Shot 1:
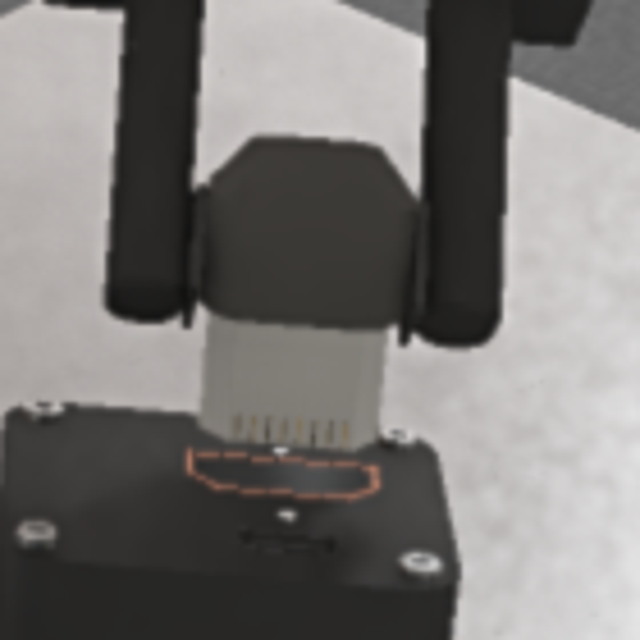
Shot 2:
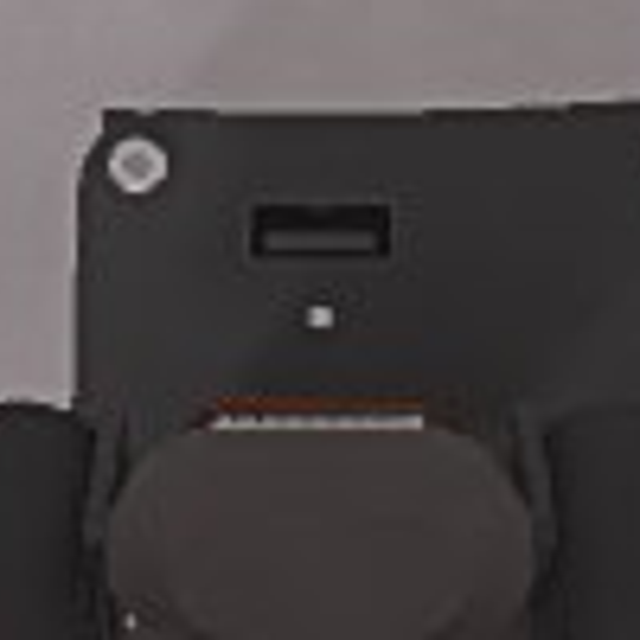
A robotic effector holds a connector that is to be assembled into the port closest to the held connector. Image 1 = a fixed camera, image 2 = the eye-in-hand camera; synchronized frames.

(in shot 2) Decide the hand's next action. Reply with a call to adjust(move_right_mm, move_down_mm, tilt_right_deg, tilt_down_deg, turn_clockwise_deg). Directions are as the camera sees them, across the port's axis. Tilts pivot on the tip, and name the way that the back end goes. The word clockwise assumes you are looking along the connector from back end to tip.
adjust(0.0, -0.3, 0, 0, 0)
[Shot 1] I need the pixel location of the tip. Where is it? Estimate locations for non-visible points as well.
[287, 432]
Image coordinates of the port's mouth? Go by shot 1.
[283, 476]
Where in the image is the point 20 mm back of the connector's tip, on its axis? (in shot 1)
[302, 290]
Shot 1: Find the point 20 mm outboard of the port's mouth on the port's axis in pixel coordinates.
[298, 335]
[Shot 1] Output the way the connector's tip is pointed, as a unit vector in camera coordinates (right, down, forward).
[-0.08, 0.96, 0.29]
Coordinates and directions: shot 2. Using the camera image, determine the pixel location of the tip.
[319, 471]
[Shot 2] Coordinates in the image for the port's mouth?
[320, 457]
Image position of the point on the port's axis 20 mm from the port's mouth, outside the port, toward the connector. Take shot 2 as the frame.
[319, 498]
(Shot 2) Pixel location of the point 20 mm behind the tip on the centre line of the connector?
[319, 517]
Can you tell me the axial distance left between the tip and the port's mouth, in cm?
0.62
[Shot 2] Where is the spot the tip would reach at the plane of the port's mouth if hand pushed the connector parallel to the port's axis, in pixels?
[320, 460]
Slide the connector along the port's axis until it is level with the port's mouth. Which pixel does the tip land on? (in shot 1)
[283, 475]
